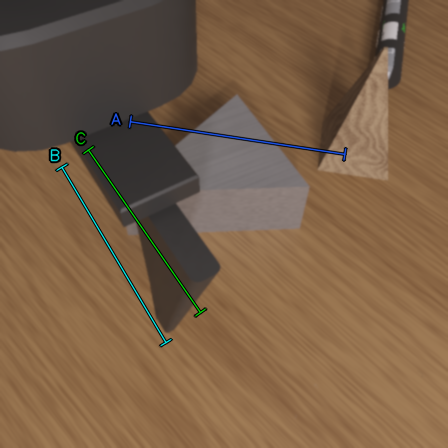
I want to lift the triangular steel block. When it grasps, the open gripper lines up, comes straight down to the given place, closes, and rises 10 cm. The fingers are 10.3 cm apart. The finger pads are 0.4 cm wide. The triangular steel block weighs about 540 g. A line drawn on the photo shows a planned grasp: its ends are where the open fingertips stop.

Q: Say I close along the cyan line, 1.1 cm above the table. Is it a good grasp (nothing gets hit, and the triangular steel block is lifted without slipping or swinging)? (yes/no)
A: no
